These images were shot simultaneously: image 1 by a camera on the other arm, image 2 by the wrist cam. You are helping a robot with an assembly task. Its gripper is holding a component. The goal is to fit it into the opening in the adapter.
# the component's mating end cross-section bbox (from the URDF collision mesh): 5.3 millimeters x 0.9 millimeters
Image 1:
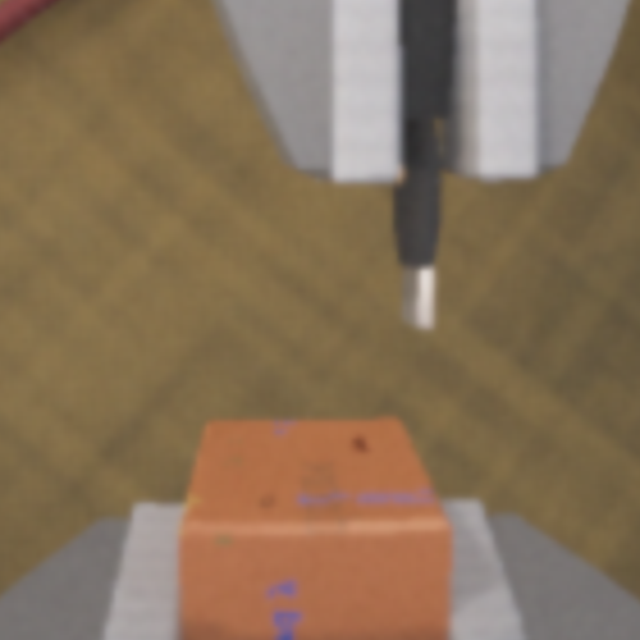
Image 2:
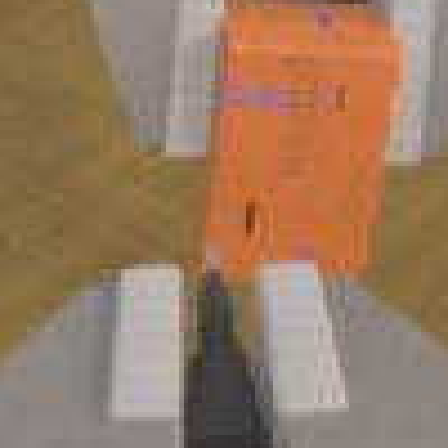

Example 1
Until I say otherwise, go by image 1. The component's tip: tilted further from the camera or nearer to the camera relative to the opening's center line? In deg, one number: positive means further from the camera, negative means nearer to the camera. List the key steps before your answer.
If it were straight, the component would be seen about 80° from end-on
It's seen about 79° from end-on
Its back end leans 80 - 79 = 1° nearer to the camera, so its tip points further from the camera
=> +1
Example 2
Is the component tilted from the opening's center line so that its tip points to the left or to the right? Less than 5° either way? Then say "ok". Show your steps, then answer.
Tip at [415, 323]
20 mm back along its center line: [416, 107]
If it were straight, that would be at [414, 107]
The difference has a component of 2.2 px to the right
At about 10.96 px/mm, that's 2.2 / 10.96 = 0.2 mm
Its back end leans asin(0.2 / 20) = 1° that way, so its tip points to the left
=> ok
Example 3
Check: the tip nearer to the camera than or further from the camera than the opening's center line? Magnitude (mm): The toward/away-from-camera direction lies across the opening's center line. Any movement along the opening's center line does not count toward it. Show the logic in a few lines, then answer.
Image 1: tip at [415, 323], opening at [359, 443]
Image 2: tip at [213, 261], opening at [250, 218]
Let g be the gap along the axis, d the offset away from image 1's camera, and s the offset to the right in image 1
s ≈ 5.0 mm
In image 1 it looks 11.1 mm out along the axis: 0.96 g + 0.28 d - 0.01 s = 11.1
In image 2 it looks 4.1 mm out along the axis: 0.53 g + 0.8 d - 0.28 s = 4.1
Solving: g = 11.9 mm, d = -1.0 mm
=> Nearer, 1.0 mm
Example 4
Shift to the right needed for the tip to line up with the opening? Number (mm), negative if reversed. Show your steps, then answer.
Tip at [415, 323], opening at [359, 443]
Gap along the axis ≈ 11.8 mm
Pushed straight in, it lands at [413, 446]
Its miss has a component of 54.5 px to the right
Scale that way ≈ 10.87 px/mm
Offset = 54.5 / 10.87 = 5.0 mm
=> -5.0
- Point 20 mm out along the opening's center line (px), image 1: [360, 235]
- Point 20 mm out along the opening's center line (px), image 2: [264, 318]
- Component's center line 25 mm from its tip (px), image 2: [222, 409]
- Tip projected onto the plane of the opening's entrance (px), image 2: [209, 206]
